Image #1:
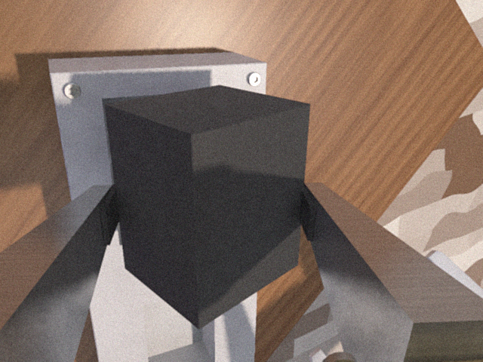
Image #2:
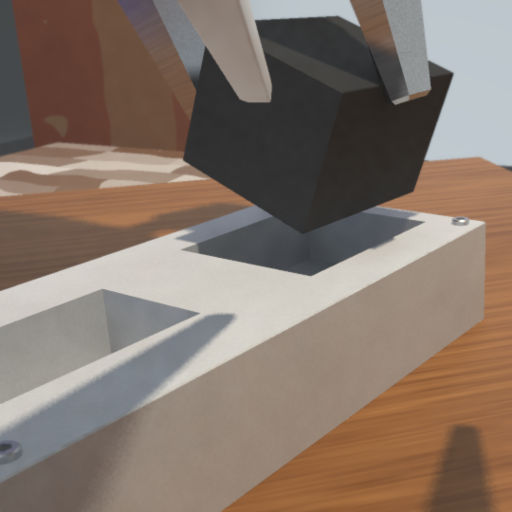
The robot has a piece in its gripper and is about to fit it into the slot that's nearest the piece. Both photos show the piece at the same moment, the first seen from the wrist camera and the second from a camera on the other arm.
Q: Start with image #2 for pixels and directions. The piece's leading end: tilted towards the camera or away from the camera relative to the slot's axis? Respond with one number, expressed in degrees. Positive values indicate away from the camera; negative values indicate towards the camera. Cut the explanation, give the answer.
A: 12

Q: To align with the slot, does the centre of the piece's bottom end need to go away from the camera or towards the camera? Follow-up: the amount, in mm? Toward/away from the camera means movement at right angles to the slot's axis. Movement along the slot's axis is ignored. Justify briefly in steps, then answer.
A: Image #2: leading end at (304, 177), slot at (308, 235)
Image #1: leading end at (172, 174), slot at (172, 169)
Let g be the gap along the axis, d the offset away from image #2's camera, and s the offset to the right in image #2
s ≈ -0.3 mm
In image #2 it looks 16.3 mm out along the axis: 0.96 g + 0.28 d = 16.3
In image #1 it looks 1.5 mm out along the axis: 0.45 g - 0.89 d - 0.12 s = 1.5
Solving: g = 15.2 mm, d = 6.0 mm
=> towards, 6.0 mm

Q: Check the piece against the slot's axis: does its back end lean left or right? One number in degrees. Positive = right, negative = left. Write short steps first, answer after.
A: Leading end at (304, 177)
30 mm back along its center line: (332, 78)
If it were straight, that would be at (299, 69)
The difference has a component of 32.1 px right
At about 3.74 px/mm, that's 32.1 / 3.74 = 8.6 mm
Its back end leans asin(8.6 / 30) = 17° that way, so its leading end points left
=> 17
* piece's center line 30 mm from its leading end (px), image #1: (235, 204)
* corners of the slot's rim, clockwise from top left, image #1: (101, 98), (228, 89), (227, 223), (119, 245)
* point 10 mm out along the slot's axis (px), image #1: (180, 179)
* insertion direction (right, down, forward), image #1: [-0.41, -0.38, 0.83]
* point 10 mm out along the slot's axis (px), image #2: (307, 200)
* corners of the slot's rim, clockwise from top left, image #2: (179, 249), (307, 203), (426, 221), (310, 276)
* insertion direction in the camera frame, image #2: [0.01, 0.94, 0.33]
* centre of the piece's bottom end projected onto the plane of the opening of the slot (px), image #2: (307, 229)
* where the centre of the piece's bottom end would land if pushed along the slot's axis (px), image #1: (161, 159)

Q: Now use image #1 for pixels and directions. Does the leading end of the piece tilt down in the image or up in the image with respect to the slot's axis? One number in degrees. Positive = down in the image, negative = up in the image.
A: 0

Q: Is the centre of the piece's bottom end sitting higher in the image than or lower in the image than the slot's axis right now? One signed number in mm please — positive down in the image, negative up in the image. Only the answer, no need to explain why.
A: -4.6

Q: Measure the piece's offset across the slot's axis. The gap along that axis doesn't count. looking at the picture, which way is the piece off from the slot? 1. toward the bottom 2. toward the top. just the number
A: 2
